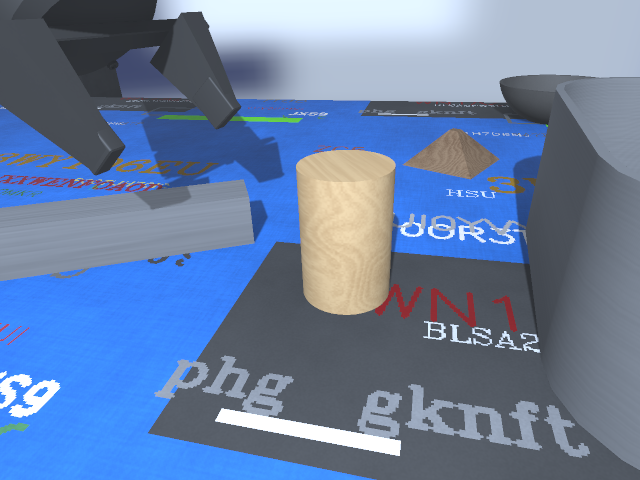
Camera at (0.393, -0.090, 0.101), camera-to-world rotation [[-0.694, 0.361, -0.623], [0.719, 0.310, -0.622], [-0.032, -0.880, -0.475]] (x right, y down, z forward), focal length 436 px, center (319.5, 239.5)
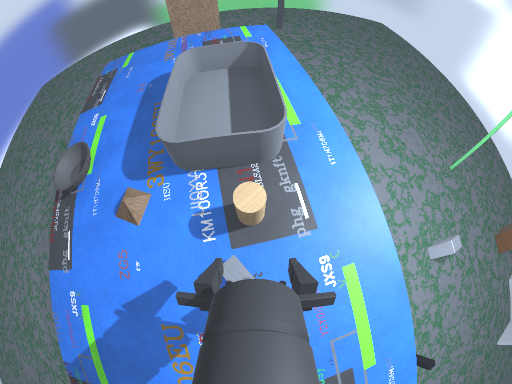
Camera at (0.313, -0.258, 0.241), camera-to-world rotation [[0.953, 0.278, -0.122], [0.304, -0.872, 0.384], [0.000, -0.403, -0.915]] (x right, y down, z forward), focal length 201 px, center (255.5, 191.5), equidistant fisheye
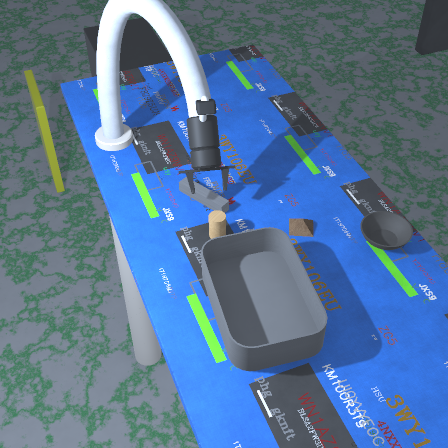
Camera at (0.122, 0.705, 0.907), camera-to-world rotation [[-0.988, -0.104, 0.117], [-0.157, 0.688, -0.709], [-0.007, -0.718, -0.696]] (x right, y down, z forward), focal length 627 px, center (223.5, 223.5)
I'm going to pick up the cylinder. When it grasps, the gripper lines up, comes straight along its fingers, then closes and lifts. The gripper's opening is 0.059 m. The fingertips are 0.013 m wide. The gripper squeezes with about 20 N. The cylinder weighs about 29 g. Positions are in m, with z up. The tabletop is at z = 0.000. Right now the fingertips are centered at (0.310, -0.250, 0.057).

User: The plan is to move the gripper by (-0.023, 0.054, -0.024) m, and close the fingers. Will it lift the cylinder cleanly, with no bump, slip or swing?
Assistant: Yes
